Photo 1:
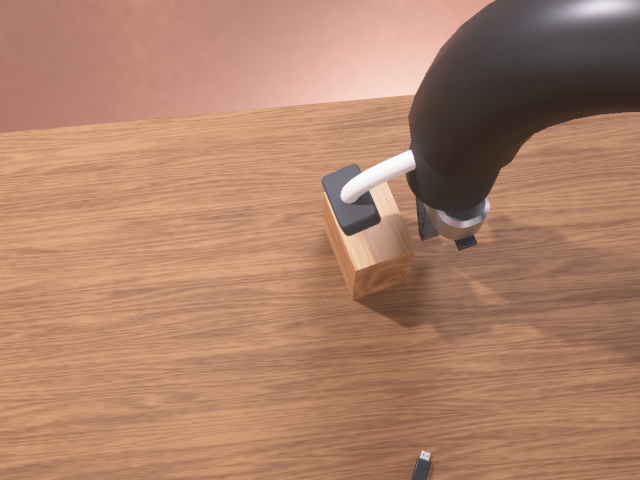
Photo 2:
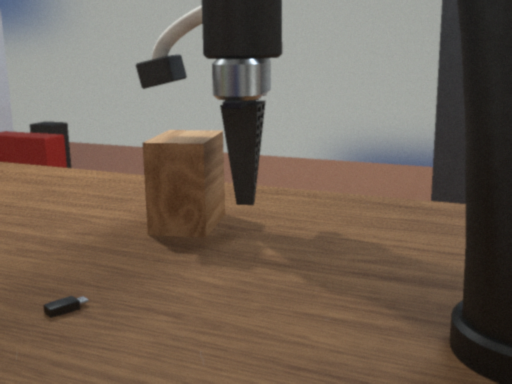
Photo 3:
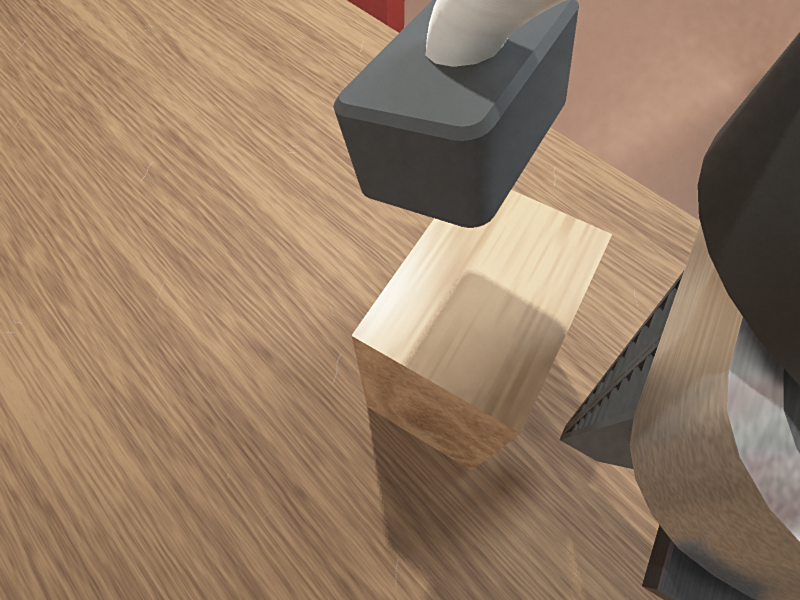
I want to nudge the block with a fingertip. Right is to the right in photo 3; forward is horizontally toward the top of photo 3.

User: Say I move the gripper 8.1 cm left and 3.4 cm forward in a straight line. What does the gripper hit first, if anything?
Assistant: The block
